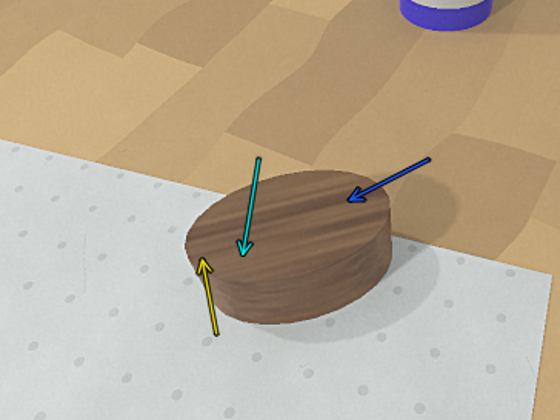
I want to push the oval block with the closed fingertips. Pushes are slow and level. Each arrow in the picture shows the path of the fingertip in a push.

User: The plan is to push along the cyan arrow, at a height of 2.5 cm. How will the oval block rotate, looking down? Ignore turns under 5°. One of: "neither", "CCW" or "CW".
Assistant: CCW
